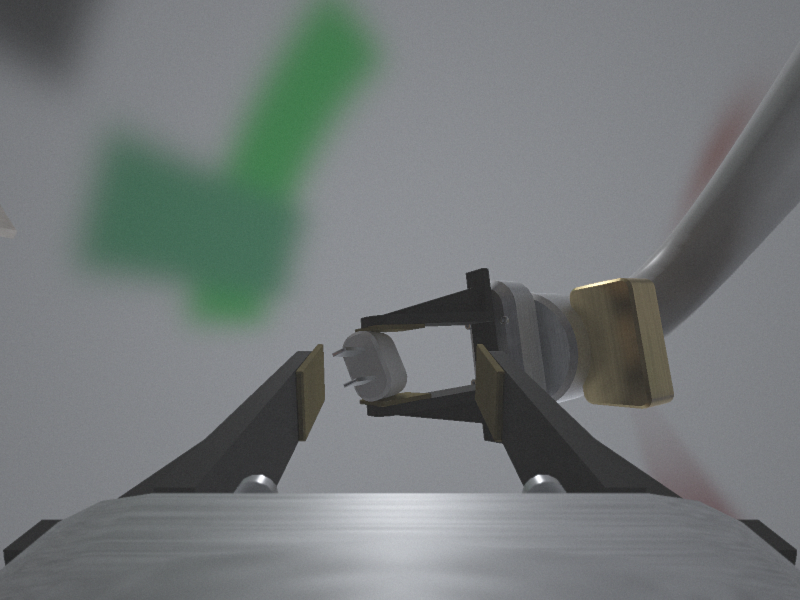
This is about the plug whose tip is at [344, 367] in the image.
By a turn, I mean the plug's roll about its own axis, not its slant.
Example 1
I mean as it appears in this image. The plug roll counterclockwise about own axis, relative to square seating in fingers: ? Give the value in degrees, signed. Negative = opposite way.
20
